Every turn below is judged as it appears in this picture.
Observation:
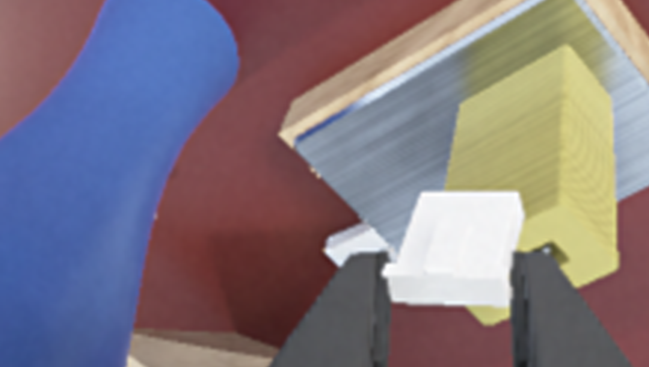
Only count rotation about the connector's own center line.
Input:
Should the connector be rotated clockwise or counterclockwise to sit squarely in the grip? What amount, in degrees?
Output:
13° clockwise
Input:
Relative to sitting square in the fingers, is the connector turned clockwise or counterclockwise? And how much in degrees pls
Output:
13° counterclockwise
